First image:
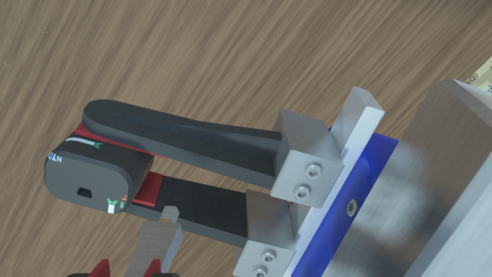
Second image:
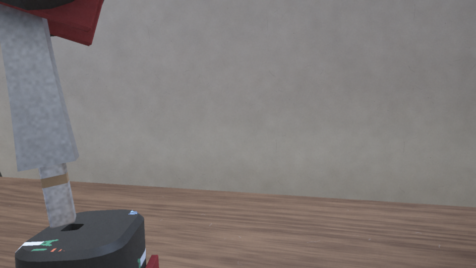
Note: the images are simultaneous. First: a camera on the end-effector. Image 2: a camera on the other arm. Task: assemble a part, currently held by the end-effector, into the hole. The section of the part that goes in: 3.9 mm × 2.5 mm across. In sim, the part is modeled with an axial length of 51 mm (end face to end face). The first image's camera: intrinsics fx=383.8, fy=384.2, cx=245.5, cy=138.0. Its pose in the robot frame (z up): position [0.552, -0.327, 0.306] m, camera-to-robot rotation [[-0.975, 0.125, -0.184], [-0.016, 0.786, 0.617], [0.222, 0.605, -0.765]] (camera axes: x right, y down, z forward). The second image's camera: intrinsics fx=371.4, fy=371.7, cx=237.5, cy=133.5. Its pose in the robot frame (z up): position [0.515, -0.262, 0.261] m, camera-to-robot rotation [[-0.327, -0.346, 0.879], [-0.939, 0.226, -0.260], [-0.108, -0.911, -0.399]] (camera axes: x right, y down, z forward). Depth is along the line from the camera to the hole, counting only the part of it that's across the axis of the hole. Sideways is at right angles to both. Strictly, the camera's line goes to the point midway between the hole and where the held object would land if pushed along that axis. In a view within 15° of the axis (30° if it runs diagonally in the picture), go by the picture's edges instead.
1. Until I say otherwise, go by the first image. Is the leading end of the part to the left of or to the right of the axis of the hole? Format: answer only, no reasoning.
right
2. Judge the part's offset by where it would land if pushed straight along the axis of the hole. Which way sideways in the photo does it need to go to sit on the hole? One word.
left
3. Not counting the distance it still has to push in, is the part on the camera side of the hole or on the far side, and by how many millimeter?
On the camera side, 16.2 mm.
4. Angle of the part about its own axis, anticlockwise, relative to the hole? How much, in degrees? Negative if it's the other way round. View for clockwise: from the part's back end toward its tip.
+19
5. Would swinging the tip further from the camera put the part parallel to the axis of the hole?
yes
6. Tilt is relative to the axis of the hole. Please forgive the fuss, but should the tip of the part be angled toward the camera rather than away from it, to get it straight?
No
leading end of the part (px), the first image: [171, 209]
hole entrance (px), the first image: [84, 192]
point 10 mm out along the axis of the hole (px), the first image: [67, 215]
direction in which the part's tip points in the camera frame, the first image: [0.12, -0.57, 0.81]
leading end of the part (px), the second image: [64, 222]
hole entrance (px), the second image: [73, 227]
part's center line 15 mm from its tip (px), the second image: [37, 88]
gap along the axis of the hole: 8.2 mm
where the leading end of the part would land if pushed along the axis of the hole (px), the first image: [179, 190]
